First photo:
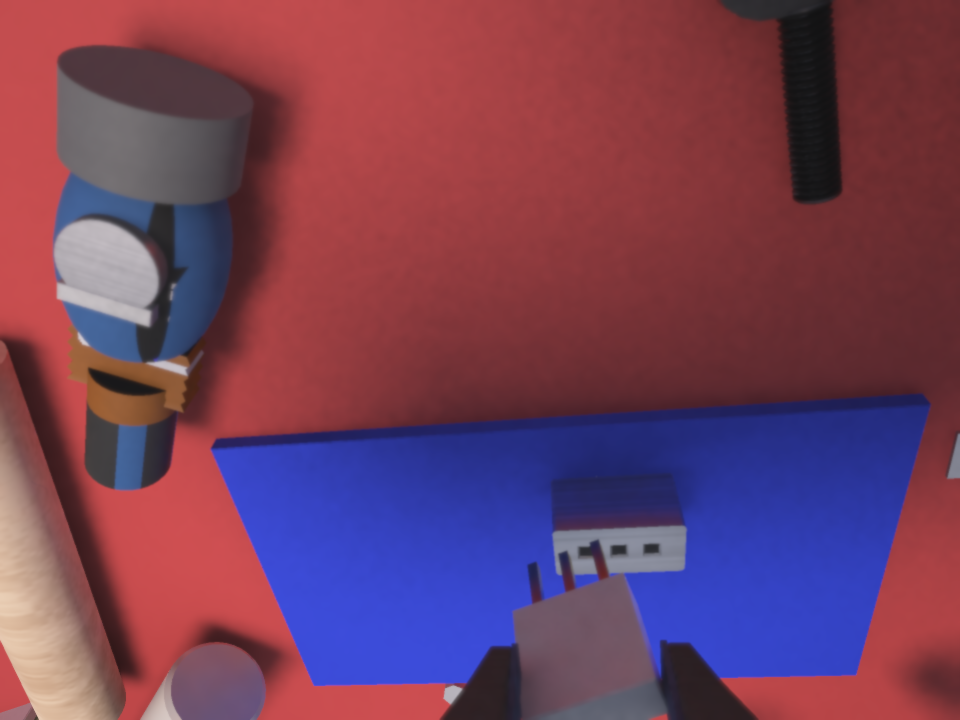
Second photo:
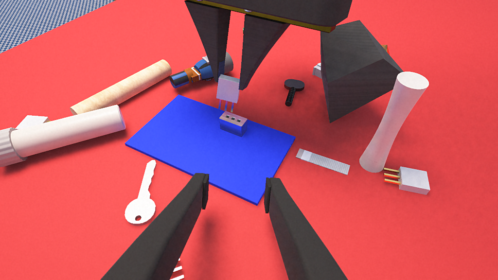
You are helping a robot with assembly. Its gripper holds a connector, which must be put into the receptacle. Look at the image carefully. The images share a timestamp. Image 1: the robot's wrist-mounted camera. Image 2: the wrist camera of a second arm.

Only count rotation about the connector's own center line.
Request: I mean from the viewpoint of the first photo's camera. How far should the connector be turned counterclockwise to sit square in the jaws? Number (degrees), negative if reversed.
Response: -17

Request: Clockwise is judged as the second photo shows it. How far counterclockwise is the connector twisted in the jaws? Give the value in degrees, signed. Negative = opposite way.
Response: +17

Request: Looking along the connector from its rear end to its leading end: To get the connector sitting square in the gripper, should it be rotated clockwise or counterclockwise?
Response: Clockwise

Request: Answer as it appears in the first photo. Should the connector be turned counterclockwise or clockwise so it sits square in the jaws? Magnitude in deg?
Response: 17 degrees clockwise
